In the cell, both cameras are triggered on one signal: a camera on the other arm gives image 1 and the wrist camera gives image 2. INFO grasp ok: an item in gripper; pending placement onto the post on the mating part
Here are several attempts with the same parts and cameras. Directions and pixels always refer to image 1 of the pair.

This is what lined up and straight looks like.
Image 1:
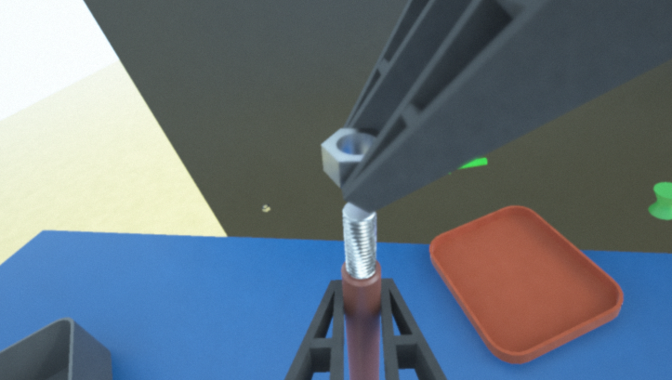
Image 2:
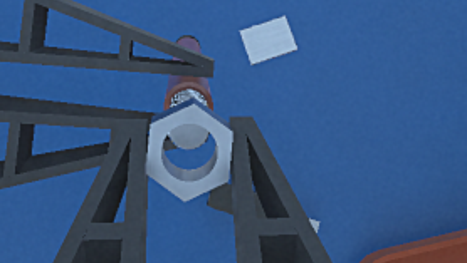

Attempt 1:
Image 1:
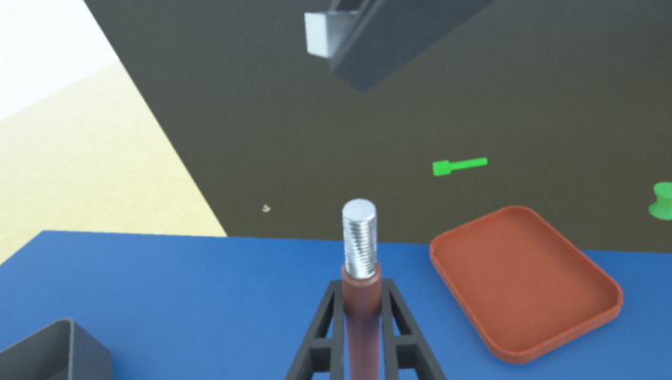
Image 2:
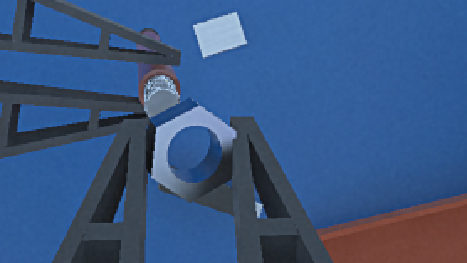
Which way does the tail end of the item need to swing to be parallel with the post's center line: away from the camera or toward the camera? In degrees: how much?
Toward, 9°
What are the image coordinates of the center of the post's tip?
[359, 209]

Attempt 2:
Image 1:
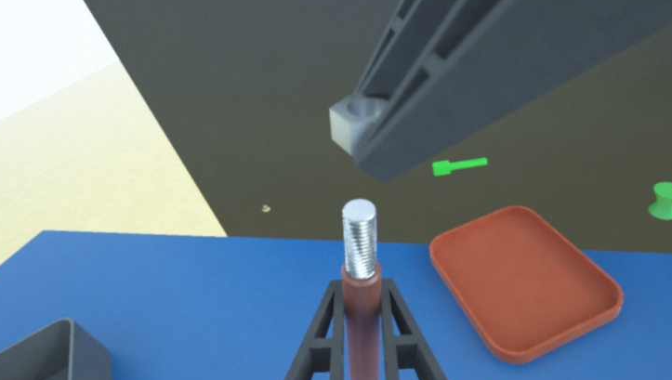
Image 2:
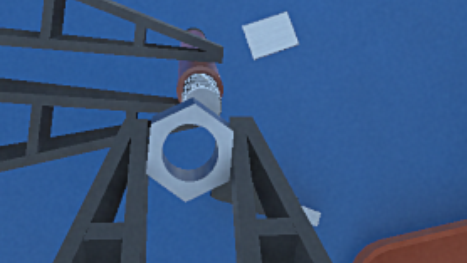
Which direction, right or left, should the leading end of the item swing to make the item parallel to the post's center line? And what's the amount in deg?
0°
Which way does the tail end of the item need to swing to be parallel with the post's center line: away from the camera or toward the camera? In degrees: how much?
Toward, 2°
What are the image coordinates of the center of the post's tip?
[359, 209]

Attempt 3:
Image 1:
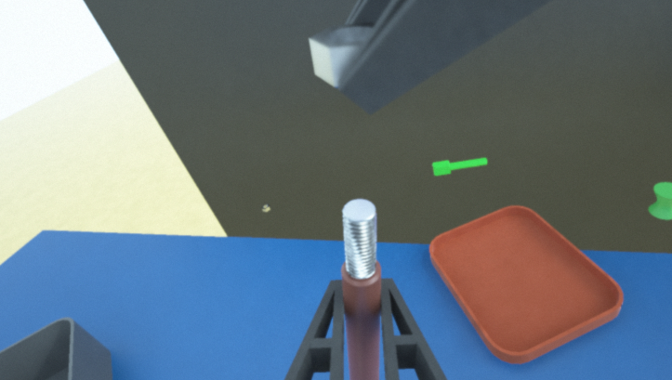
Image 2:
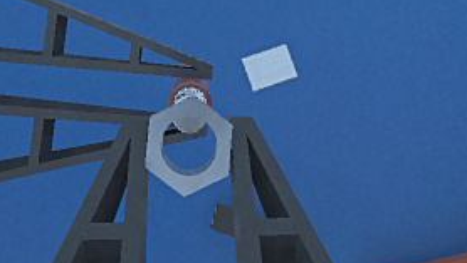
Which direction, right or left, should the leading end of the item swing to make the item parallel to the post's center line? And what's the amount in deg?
Left, 4°
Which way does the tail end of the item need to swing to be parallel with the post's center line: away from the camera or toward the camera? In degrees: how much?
Away, 1°
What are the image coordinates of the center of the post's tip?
[359, 209]

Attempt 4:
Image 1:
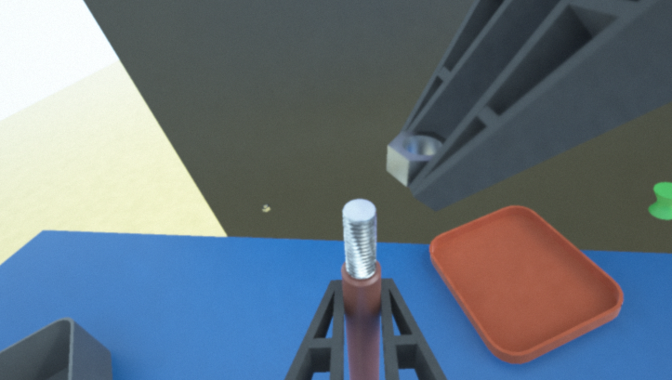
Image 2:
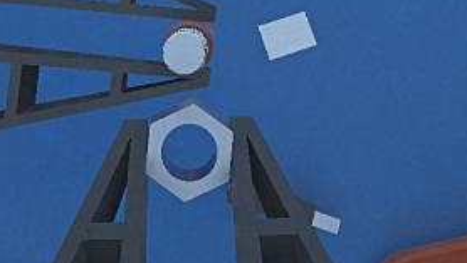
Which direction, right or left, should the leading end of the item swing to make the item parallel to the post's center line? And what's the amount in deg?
Right, 1°
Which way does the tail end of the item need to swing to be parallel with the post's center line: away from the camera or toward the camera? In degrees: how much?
Toward, 3°
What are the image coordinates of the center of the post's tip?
[359, 209]

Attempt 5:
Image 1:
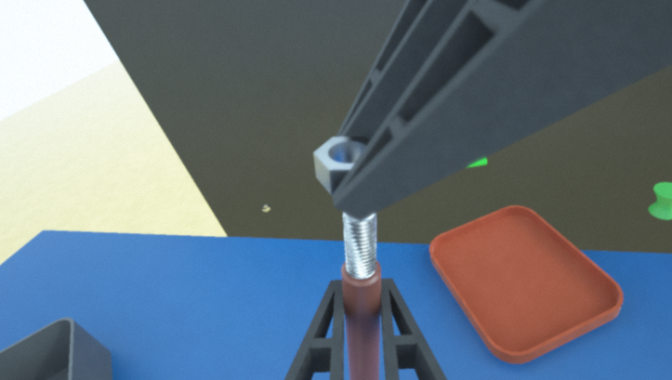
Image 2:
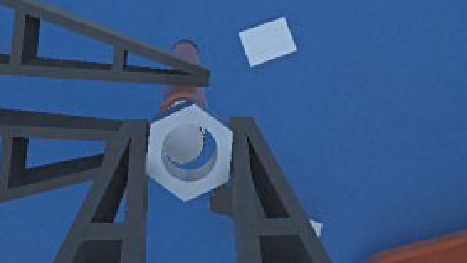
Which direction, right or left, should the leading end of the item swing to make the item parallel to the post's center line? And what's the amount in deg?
0°
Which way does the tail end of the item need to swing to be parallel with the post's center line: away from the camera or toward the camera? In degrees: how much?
0°
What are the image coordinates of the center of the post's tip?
[359, 209]
